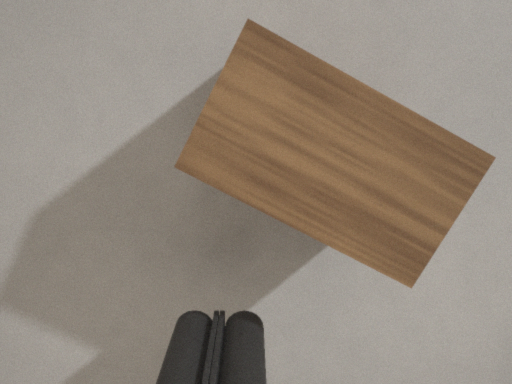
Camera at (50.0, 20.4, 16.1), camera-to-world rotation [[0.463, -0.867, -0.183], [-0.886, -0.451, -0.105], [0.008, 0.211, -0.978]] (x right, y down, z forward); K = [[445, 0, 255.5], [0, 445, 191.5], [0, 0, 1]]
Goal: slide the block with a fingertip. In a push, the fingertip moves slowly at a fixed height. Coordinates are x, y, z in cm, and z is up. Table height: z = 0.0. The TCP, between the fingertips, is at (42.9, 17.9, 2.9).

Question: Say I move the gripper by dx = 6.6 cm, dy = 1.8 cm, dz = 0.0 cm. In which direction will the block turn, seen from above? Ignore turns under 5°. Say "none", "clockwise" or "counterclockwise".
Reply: clockwise

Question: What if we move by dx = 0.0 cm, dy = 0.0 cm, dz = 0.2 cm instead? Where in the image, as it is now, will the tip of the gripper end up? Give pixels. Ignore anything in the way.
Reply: (219, 331)
